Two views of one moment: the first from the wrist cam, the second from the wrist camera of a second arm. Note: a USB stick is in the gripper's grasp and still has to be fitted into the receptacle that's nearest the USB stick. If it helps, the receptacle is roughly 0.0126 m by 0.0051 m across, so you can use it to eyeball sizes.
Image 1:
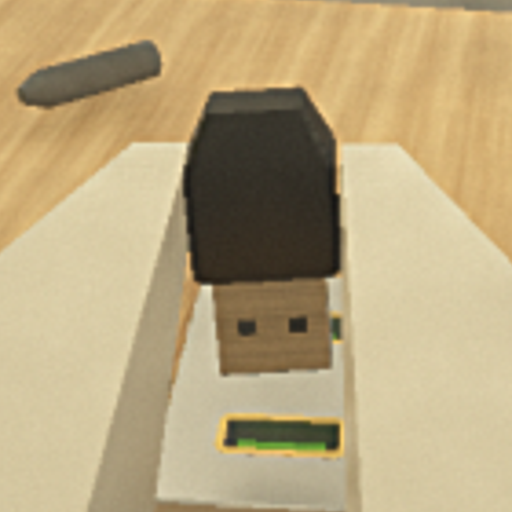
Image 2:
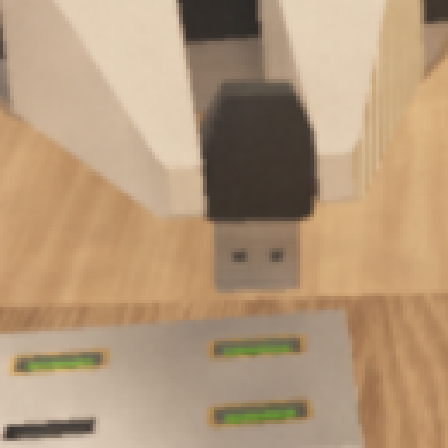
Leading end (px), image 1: (277, 362)
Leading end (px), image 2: (256, 285)
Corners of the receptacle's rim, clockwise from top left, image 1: (228, 417), (341, 423), (338, 453), (222, 447)
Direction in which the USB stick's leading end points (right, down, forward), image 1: [0.06, 0.96, 0.27]
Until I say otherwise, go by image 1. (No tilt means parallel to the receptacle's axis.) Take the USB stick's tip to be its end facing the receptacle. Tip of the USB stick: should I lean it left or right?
Left.
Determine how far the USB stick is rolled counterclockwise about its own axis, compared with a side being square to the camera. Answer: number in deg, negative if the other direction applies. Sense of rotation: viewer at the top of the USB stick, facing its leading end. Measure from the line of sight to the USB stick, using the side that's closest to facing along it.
-4
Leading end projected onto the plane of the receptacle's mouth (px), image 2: (260, 345)
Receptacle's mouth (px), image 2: (257, 347)
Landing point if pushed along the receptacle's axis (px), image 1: (276, 437)
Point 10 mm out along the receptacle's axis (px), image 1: (282, 356)
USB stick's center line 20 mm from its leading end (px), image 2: (257, 156)
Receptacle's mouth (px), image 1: (282, 435)
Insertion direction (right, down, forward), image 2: [0.03, 0.92, 0.39]
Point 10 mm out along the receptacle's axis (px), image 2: (252, 284)
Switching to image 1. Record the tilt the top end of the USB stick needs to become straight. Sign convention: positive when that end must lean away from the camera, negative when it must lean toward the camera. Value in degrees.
-2°
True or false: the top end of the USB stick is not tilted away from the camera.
False
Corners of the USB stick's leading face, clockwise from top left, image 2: (213, 279), (296, 277), (299, 290), (215, 293)
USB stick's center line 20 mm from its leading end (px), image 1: (263, 192)
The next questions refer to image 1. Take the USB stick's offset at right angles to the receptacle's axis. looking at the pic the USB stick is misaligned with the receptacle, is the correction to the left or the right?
to the right
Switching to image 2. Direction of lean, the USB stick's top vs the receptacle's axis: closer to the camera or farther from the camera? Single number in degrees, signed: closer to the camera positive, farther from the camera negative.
2
